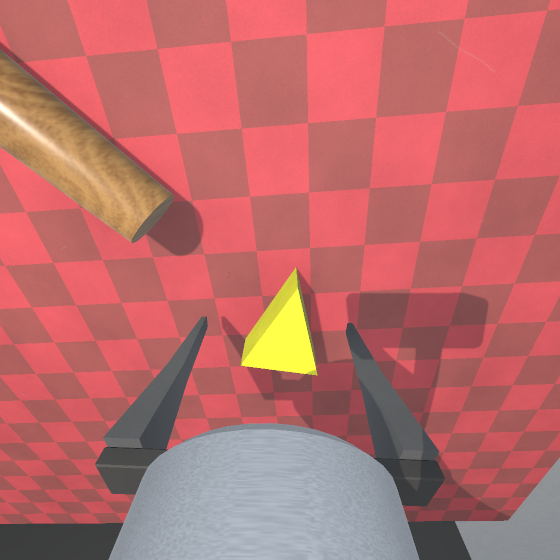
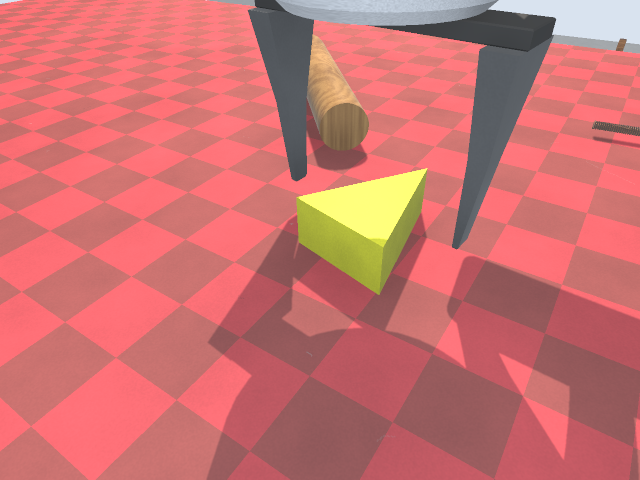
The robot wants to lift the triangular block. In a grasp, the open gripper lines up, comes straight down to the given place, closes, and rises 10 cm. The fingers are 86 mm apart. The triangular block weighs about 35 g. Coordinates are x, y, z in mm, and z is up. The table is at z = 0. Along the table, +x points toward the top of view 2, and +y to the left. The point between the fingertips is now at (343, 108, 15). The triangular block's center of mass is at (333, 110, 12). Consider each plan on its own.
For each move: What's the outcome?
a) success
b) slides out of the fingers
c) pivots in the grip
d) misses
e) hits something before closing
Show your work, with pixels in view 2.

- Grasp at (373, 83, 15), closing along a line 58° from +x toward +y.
Open fingertips: (341, 155) and (498, 197)
Their height above the table: 15 mm
Way in: clear.
Between the pads: nothing. They close 4 mm to the side of it.
Answer: d

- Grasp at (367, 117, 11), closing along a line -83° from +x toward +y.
Open fingertips: (263, 194) and (429, 181)
Their height above the table: 11 mm
Way in: clear.
Between the pads: nothing. They close 6 mm to the side of it.
Answer: d

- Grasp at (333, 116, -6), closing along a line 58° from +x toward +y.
Open fingertips: (279, 229) and (440, 289)
Their height above the table: -6 mm
Way in: a finger hits the table at (443, 285).
Answer: e
